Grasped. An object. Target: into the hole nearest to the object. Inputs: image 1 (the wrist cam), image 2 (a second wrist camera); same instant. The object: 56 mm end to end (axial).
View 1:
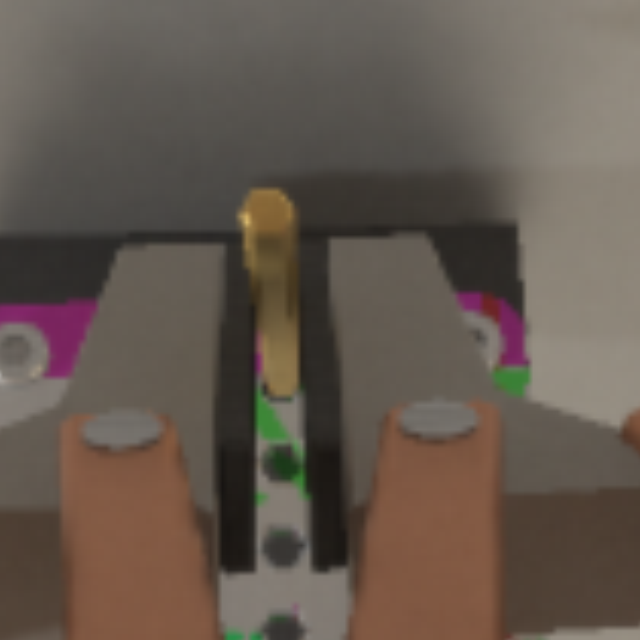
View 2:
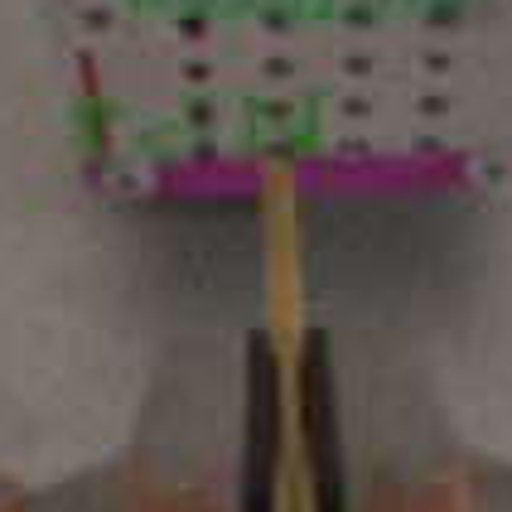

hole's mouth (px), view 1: [280, 381]
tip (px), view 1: [283, 379]
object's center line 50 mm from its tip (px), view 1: [269, 236]
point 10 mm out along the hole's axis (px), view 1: [279, 344]
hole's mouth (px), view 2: [278, 152]
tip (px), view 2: [276, 164]
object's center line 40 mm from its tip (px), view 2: [294, 489]
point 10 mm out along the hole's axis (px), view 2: [281, 228]
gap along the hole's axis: 2 mm
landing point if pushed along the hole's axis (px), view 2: [275, 150]
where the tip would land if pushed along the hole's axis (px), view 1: [283, 386]

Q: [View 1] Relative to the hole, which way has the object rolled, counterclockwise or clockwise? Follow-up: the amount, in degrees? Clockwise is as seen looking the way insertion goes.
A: Hard to tell from this view: probably between 24.0° clockwise and 18.0° counterclockwise. A closer look or another angle would help.

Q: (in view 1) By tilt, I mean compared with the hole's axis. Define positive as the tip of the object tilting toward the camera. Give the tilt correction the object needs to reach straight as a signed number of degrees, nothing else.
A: 8.2

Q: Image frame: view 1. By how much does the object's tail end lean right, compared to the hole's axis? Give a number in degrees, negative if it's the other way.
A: -0.7

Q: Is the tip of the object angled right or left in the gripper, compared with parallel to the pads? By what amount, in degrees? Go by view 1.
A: right, 0.8°

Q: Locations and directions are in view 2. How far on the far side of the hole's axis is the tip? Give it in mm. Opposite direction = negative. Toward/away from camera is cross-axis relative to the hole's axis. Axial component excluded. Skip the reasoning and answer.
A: 0
